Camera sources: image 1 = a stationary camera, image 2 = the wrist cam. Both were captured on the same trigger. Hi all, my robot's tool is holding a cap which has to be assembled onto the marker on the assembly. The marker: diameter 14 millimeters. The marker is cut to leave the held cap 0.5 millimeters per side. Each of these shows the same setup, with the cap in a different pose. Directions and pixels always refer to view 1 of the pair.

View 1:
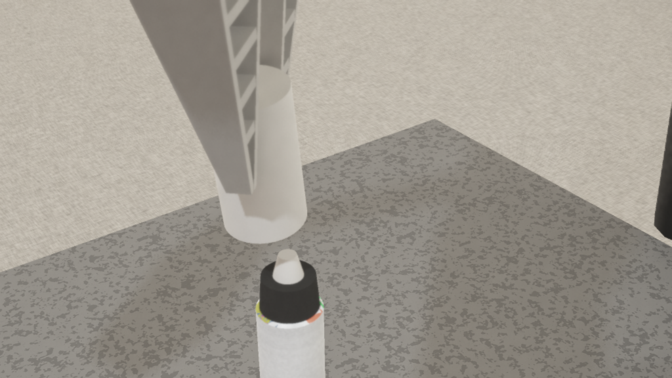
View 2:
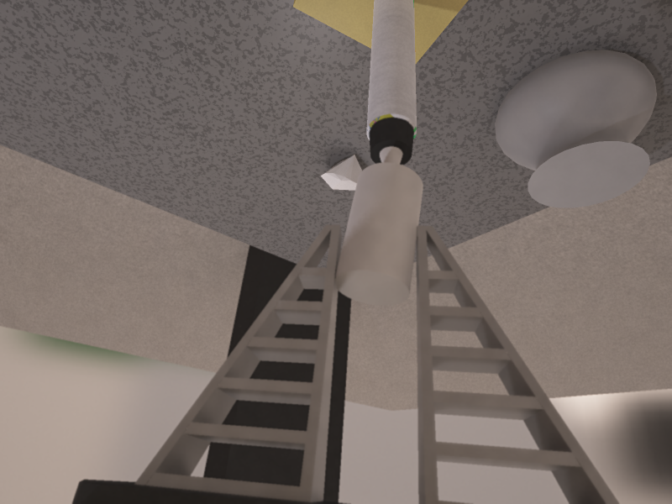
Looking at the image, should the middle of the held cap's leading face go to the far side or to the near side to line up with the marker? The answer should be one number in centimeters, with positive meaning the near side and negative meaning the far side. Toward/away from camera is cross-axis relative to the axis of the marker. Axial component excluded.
0.1
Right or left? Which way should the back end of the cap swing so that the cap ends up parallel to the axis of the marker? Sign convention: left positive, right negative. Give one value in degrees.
-4

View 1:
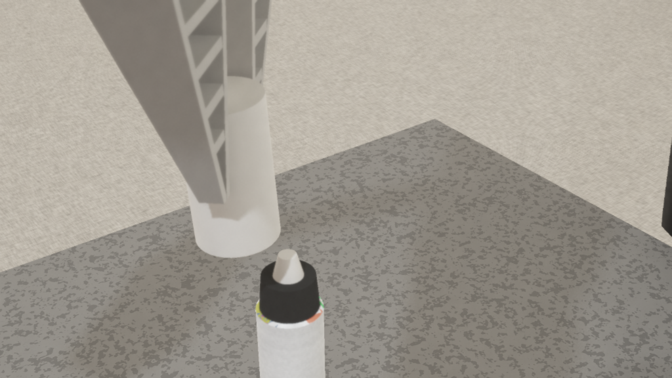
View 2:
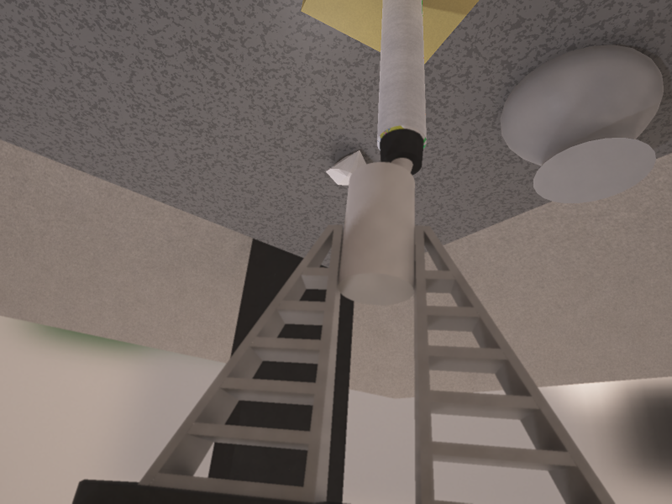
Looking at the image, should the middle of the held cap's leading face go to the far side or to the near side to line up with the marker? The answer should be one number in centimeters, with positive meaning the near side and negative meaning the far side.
-0.3
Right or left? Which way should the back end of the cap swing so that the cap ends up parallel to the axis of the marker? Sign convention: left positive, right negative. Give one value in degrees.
-3

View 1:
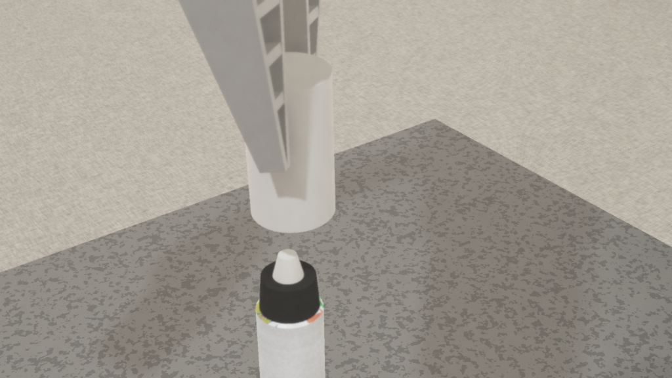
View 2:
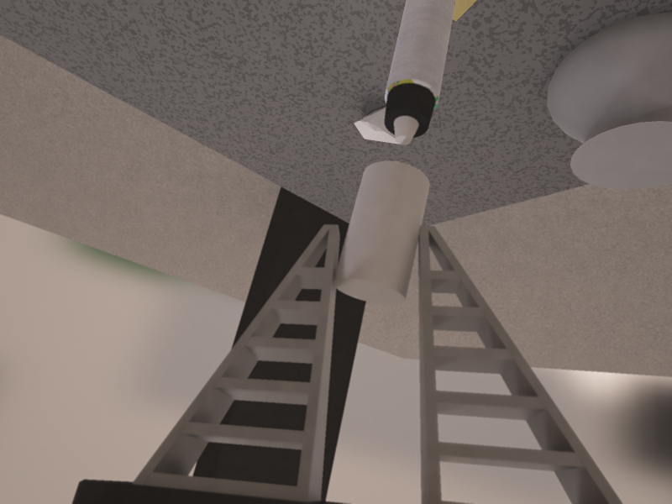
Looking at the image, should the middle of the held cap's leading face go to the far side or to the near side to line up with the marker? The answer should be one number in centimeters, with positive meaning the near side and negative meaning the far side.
0.0
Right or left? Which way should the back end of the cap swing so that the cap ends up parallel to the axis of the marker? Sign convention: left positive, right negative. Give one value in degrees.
-1

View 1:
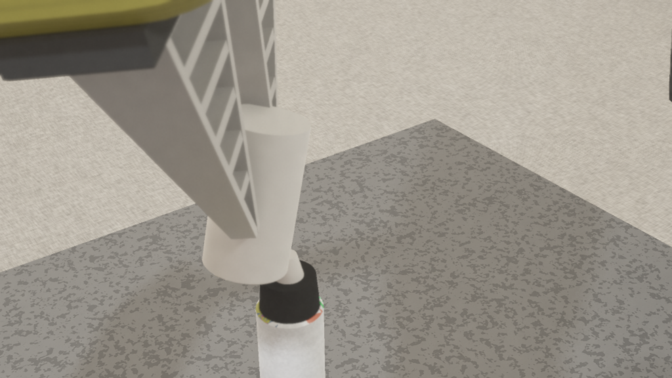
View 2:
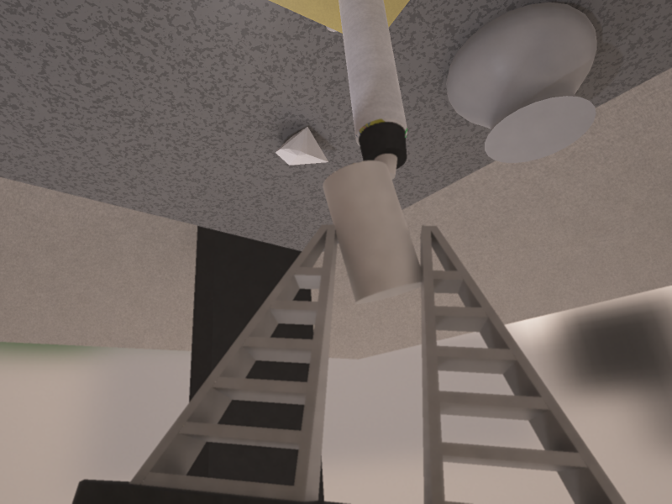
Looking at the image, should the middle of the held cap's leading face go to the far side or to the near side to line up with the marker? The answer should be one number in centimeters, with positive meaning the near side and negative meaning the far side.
-0.8
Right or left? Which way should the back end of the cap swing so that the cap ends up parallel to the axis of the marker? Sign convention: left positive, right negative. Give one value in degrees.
11

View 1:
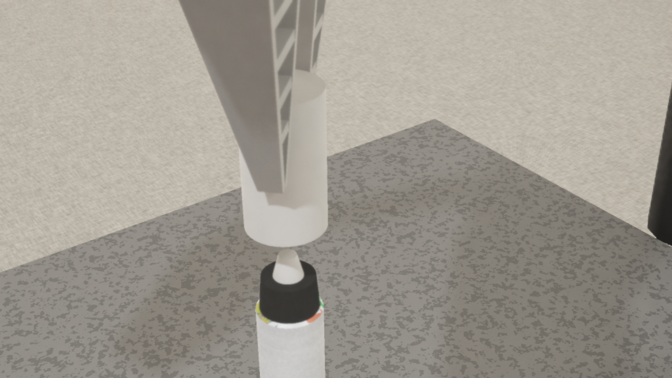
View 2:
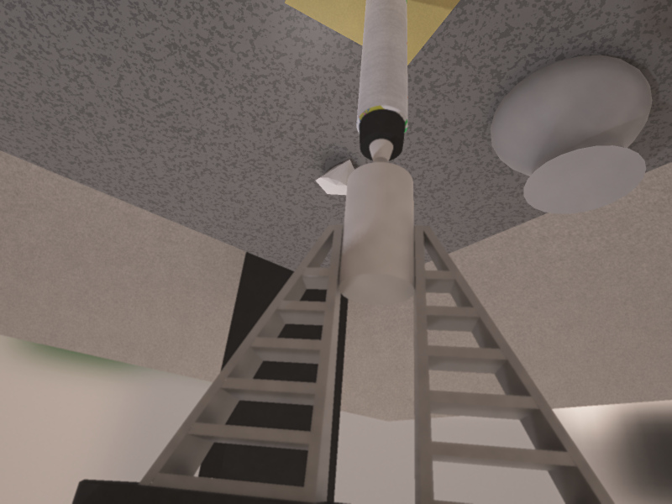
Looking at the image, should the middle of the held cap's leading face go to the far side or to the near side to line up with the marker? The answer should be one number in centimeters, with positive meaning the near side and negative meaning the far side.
0.0
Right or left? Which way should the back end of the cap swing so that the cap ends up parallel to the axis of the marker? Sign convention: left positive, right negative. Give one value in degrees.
0

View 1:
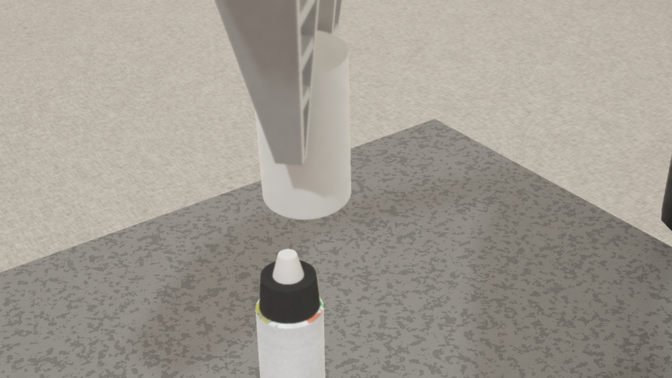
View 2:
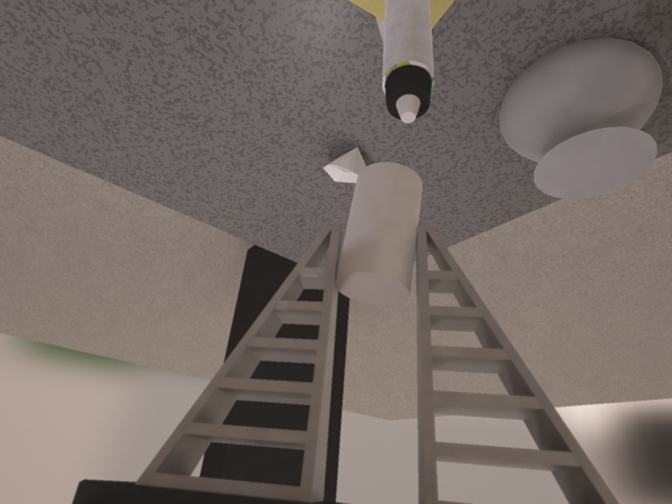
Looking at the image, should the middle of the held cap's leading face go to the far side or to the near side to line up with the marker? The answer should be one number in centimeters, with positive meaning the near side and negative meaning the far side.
-0.6
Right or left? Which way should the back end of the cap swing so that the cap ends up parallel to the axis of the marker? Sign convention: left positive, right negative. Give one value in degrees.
-1
